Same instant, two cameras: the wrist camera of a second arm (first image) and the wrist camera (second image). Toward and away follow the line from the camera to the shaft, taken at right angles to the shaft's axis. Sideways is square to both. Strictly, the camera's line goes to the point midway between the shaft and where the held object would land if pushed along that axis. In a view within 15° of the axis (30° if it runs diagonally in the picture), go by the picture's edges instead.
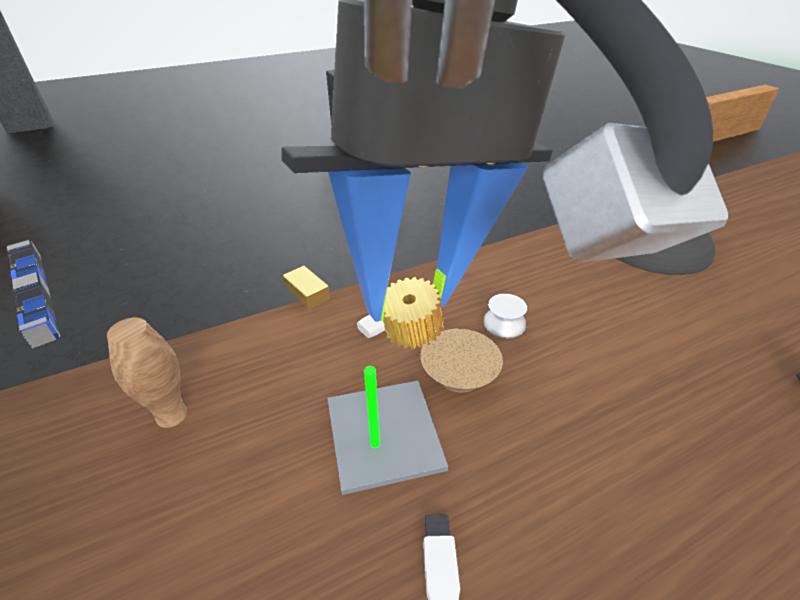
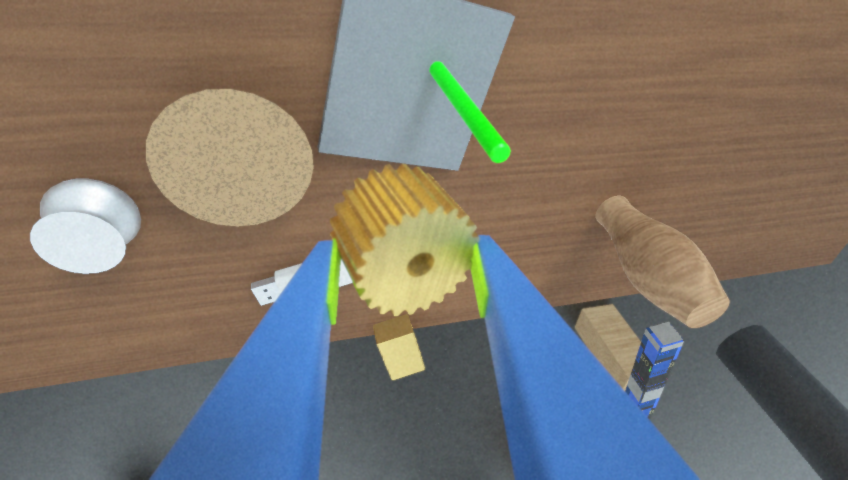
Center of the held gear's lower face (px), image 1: x=414, y=325
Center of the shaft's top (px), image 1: x=369, y=369
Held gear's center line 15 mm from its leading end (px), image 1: x=410, y=306
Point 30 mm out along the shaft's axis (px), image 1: x=366, y=326
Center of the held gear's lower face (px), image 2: x=388, y=217
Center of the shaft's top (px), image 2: x=501, y=154
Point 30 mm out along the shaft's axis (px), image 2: x=550, y=219
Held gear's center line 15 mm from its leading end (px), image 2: x=410, y=250
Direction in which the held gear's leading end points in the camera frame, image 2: [-0.42, -0.56, 0.71]
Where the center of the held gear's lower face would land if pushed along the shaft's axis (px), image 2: x=384, y=205
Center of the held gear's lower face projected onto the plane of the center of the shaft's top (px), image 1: x=414, y=333
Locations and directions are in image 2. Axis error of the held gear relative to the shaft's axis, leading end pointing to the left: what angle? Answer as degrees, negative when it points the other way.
10
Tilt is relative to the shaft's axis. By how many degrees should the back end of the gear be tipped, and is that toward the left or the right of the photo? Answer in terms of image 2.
10°, toward the left.
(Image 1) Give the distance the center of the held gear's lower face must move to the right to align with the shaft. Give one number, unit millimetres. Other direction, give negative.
-24
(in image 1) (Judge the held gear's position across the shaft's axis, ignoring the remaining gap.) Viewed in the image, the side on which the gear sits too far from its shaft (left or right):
Right
